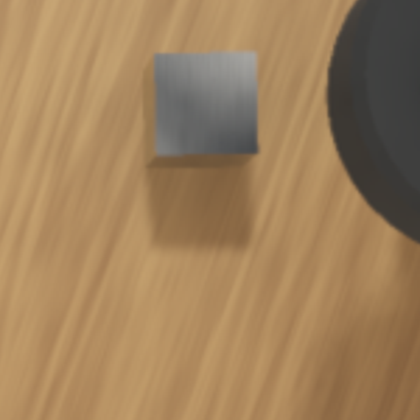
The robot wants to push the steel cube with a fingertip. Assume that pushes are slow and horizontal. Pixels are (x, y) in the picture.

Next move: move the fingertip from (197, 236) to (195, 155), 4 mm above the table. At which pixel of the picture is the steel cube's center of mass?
(199, 111)

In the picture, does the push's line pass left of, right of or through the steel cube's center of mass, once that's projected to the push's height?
Through it

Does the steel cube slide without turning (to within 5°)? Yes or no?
Yes
